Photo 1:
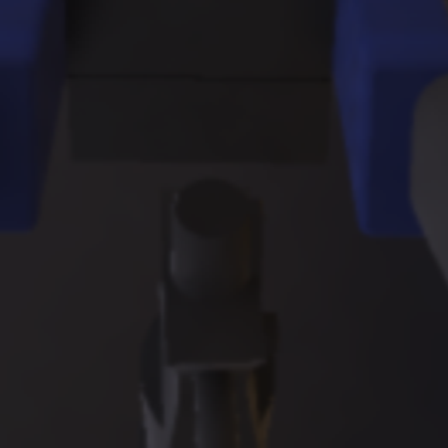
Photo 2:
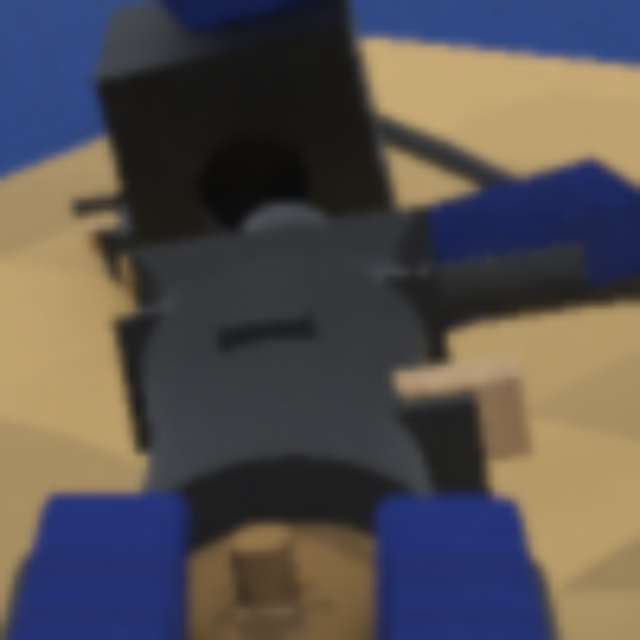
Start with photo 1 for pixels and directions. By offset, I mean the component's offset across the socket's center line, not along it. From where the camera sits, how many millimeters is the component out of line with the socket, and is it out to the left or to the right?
1.2 mm, to the right
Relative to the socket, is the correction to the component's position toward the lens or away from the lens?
Away from the lens
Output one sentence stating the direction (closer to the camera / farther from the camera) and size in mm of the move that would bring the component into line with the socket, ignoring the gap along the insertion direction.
Move it 2.3 mm farther from the camera.
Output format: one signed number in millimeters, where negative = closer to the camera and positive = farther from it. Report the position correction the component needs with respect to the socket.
2.3
